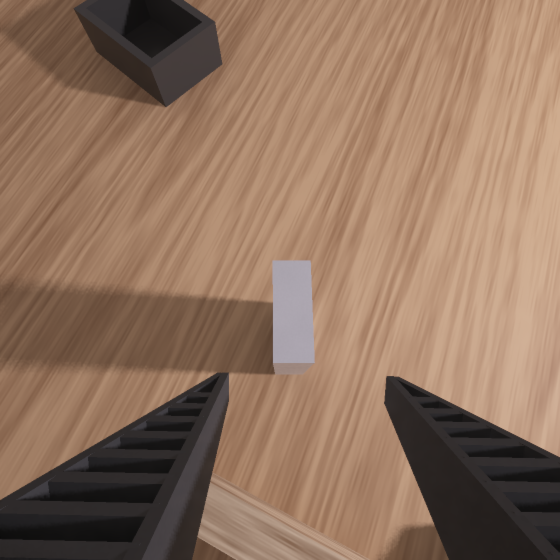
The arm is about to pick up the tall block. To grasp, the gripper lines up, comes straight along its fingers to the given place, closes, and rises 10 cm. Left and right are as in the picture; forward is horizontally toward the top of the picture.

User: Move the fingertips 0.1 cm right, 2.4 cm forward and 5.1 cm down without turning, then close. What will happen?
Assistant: It's held firmly, and lifts cleanly.

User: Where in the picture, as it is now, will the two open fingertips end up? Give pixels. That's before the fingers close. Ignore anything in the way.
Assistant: (246, 342) and (355, 345)

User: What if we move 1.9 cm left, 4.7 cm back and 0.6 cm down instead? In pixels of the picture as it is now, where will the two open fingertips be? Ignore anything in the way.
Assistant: (168, 530) and (336, 534)

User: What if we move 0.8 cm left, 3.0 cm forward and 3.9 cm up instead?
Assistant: (187, 275) and (385, 279)
